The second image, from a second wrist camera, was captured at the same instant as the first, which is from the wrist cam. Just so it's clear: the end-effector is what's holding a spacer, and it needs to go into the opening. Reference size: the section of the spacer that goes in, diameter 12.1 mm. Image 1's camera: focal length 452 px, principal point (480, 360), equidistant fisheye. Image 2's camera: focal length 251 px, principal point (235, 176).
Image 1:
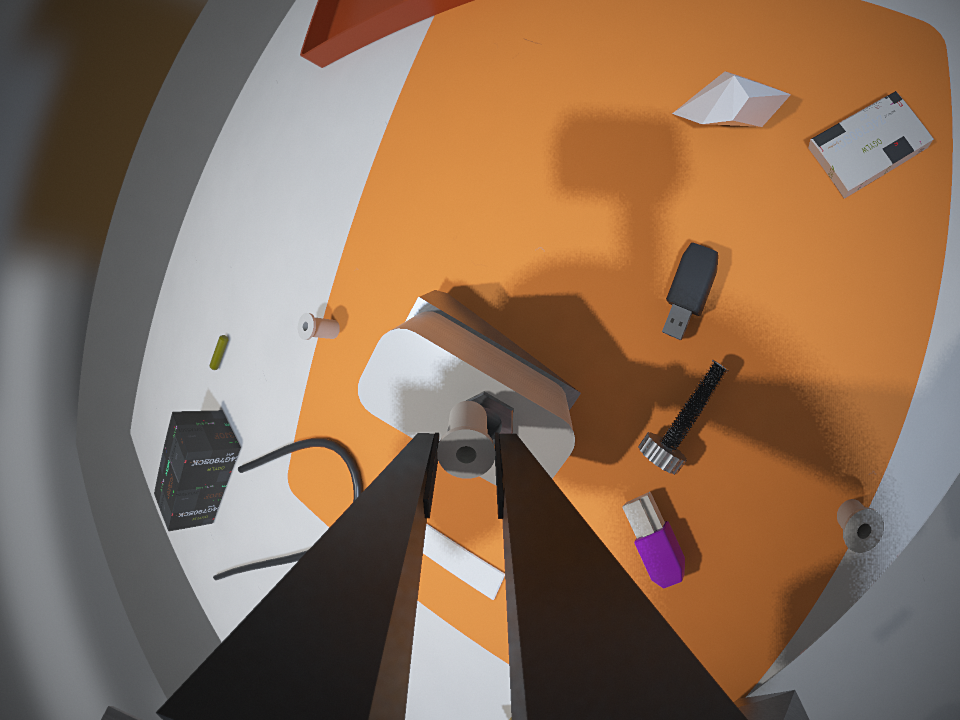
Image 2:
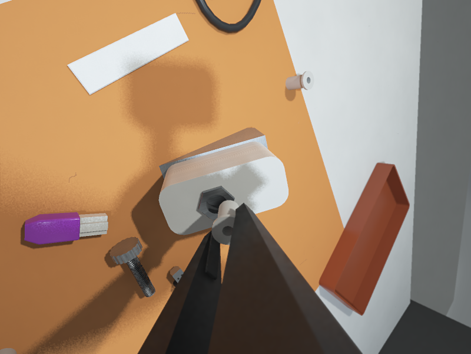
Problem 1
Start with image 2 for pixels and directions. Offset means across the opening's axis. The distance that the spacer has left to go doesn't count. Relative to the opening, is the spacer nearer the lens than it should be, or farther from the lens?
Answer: Farther
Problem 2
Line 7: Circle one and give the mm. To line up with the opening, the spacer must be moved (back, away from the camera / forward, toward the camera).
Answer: Forward, toward the camera, 1.9 mm
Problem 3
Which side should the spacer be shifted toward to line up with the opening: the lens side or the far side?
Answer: the lens side
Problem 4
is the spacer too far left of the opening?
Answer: no
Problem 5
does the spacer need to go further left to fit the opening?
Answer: yes
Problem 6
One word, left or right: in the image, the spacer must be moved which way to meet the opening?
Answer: left
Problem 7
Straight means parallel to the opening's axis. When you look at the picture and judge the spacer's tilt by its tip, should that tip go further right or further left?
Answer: The tip should go further left.
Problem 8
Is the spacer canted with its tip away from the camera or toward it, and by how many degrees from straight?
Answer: Tip away from the camera, 2°
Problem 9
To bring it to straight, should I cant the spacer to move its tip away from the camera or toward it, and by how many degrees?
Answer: Tip toward the camera, 2°
